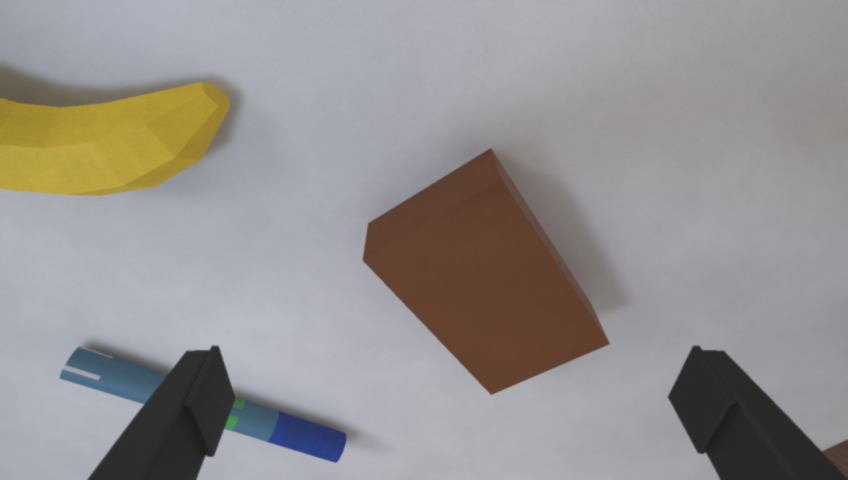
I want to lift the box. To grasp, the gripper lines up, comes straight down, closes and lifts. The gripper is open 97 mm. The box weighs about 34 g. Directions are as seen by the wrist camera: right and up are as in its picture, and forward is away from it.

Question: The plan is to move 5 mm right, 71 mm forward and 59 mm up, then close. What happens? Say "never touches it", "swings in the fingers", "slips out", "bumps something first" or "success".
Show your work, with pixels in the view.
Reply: Open fingertips: (323, 155) and (588, 158)
Their height above the table: 3 mm
Way in: clear.
The fingers overlap it by 22 mm from their tips.
They meet a corner or a slope.
That's too steep for friction to hold.
Answer: slips out
